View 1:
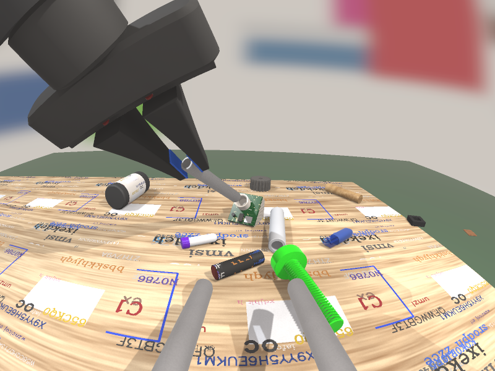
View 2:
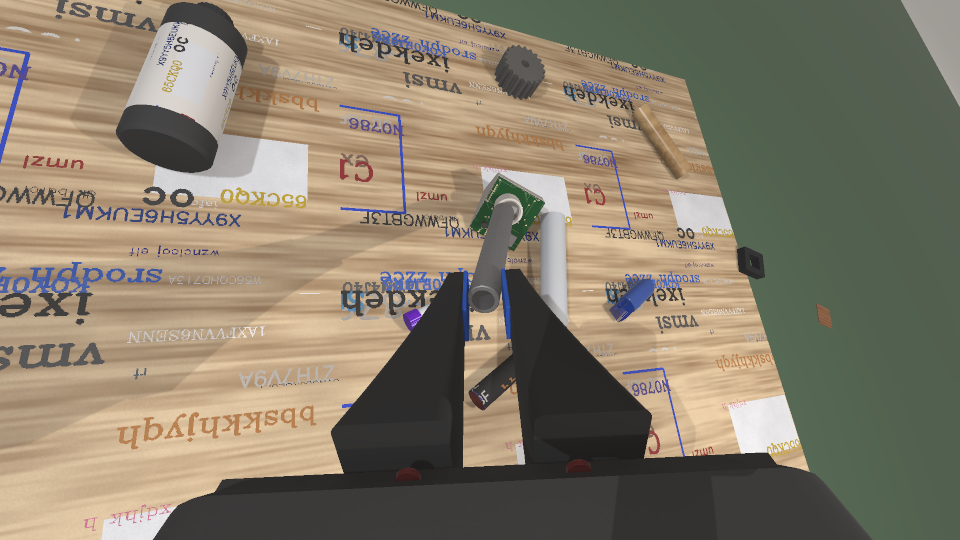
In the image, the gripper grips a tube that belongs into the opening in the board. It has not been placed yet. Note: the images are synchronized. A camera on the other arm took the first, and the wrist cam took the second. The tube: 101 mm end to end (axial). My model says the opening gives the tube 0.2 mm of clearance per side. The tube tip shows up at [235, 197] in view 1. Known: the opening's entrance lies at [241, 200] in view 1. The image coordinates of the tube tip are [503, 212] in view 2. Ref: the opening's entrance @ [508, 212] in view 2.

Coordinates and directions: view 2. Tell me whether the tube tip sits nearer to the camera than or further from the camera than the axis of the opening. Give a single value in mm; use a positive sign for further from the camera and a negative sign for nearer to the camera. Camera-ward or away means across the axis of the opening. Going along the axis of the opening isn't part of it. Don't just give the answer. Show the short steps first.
View 2: tip at [503, 212], opening at [508, 212]
View 1: tip at [235, 197], opening at [241, 200]
Let g be the gap along the axis, d the offset away from view 2's camera, and s the offset to the right in view 2
s ≈ -3.5 mm
In view 2 it looks -0.5 mm out along the axis: 0.31 g + 0.95 d + 0.02 s = -0.5
In view 1 it looks 7.3 mm out along the axis: 0.47 g - 0.87 d - 0.14 s = 7.3
Solving: g = 8.5 mm, d = -3.2 mm
So: -3.2

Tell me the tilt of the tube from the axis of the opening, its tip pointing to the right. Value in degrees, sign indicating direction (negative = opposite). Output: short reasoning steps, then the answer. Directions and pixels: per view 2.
Tip at [503, 212]
50 mm back along its center line: [495, 246]
If it were straight, that would be at [509, 242]
The difference has a component of 14.6 px to the left
At about 1.93 px/mm, that's 14.6 / 1.93 = 7.6 mm
Its back end leans asin(7.6 / 50) = 9° that way, so its tip points to the right
So: 9

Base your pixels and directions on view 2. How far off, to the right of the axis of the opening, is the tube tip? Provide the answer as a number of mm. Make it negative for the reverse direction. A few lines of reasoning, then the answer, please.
Tip at [503, 212], opening at [508, 212]
Gap along the axis ≈ 8.5 mm
Pushed straight in, it lands at [502, 208]
Its miss has a component of 5.3 px to the left
Scale that way ≈ 1.54 px/mm
Offset = 5.3 / 1.54 = 3.4 mm
So: -3.4

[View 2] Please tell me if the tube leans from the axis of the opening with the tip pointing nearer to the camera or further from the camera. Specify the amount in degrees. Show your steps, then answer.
Tip at [503, 212]
50 mm back along its center line: [495, 246]
If it were straight, that would be at [509, 242]
The difference has a component of 1.3 px further from the camera
At about 1.78 px/mm, that's 1.3 / 1.78 = 0.7 mm
Its back end leans asin(0.7 / 50) = 1° that way, so its tip points nearer to the camera
So: Nearer, 1 degree

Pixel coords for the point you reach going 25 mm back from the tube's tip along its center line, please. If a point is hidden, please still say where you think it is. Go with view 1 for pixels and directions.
[226, 190]

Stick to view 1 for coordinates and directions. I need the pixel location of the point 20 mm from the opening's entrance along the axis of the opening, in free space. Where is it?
[236, 194]

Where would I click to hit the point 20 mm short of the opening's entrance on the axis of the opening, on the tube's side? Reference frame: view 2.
[511, 222]

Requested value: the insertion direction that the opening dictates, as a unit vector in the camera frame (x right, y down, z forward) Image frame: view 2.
[-0.02, -0.44, 0.90]

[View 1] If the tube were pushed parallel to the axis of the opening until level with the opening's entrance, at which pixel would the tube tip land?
[237, 199]
